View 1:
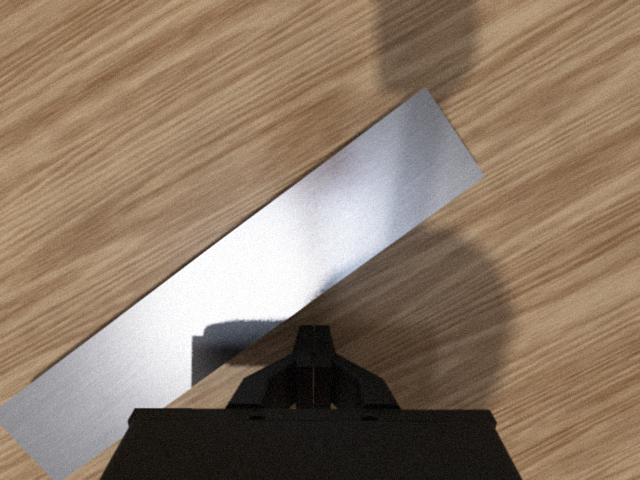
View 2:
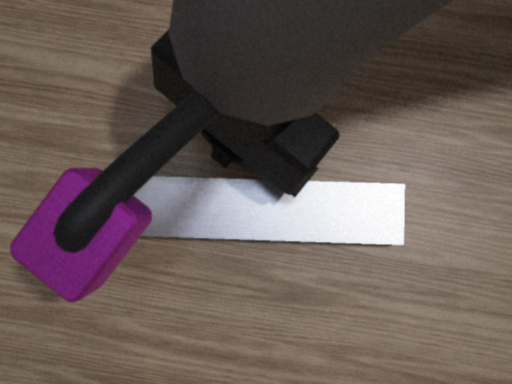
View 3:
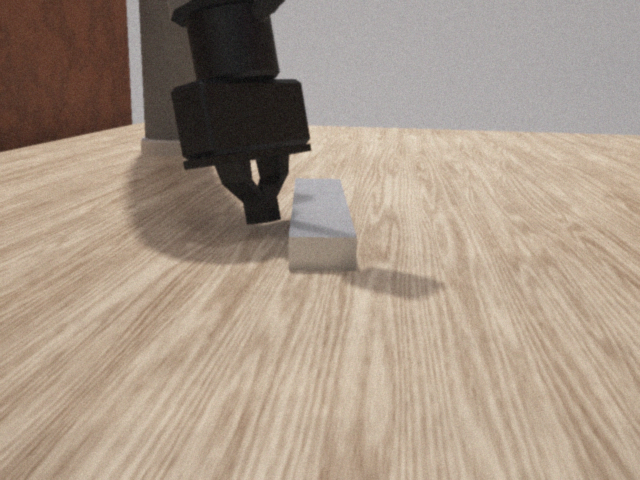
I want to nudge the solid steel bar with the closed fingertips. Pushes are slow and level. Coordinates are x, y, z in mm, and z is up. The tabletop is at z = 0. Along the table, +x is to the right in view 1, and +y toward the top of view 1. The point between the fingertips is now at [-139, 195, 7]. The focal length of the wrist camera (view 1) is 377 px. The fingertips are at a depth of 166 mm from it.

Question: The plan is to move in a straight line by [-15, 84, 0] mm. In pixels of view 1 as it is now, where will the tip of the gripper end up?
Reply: [275, 152]

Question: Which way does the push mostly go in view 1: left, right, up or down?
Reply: up

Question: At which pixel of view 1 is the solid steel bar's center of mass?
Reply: [233, 292]

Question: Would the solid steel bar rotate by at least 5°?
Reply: Yes
